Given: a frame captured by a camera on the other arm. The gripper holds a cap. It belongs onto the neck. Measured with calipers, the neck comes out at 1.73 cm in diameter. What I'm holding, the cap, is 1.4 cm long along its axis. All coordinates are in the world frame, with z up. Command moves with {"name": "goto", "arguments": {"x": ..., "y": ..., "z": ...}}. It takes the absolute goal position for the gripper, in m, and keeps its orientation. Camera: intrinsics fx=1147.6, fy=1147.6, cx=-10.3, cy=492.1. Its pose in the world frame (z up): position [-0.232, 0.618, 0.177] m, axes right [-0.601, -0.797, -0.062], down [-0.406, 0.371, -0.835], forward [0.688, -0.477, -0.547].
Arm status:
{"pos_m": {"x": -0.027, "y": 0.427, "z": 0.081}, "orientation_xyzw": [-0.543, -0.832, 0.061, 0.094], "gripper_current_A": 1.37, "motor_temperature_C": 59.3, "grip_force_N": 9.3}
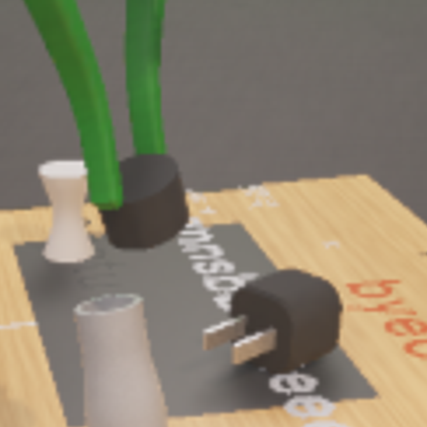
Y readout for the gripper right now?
0.427 m
